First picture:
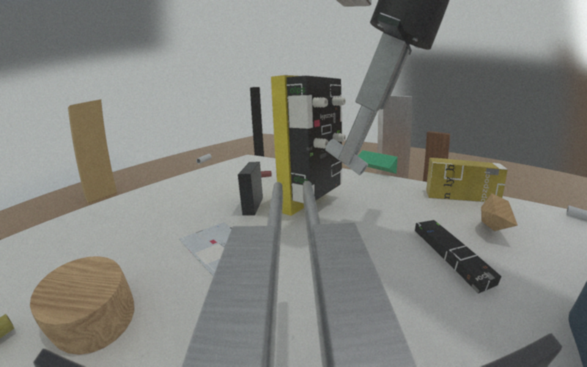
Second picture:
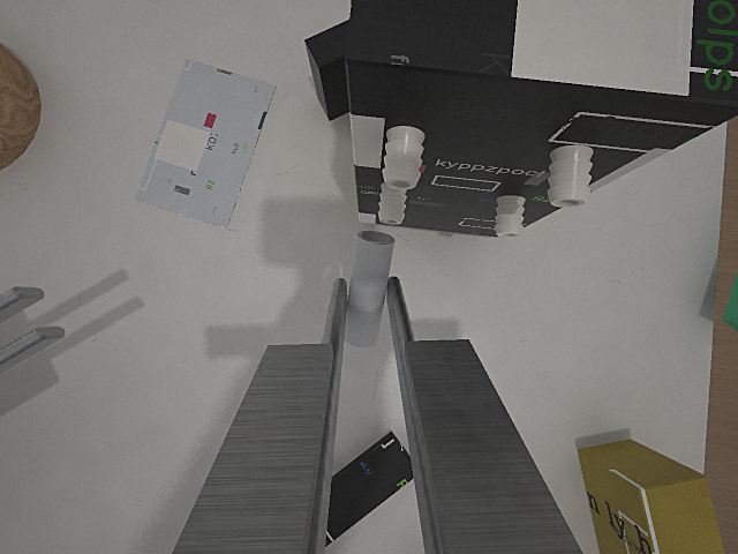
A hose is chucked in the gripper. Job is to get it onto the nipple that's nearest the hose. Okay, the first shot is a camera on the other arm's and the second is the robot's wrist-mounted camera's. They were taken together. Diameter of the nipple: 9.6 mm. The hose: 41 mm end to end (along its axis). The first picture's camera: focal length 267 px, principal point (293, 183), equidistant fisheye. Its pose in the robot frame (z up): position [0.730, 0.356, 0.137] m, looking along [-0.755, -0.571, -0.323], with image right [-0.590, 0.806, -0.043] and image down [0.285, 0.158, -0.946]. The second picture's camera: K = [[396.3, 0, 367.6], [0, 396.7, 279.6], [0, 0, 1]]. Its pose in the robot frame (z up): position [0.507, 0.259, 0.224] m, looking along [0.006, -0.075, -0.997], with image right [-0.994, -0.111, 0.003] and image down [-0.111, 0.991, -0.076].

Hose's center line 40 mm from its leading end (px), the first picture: (362, 168)
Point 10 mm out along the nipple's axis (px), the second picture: (387, 250)
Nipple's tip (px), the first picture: (326, 143)
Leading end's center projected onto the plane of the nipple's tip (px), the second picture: (377, 220)
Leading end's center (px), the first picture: (329, 144)
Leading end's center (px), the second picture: (375, 236)
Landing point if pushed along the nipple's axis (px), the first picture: (324, 144)
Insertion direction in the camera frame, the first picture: [-0.81, -0.16, 0.57]
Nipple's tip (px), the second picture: (390, 221)
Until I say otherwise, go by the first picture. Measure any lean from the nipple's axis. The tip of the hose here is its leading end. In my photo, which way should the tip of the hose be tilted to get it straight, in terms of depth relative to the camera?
Away from the camera
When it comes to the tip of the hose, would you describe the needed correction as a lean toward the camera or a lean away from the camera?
Away
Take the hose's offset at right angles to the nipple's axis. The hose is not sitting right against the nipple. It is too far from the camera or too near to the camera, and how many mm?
Too near to the camera, by 5 mm.
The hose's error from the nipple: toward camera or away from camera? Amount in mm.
Toward camera, 5 mm.
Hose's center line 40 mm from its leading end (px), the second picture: (360, 334)
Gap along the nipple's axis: 6 mm
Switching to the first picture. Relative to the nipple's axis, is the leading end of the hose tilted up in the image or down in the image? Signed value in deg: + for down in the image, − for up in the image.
-28.4
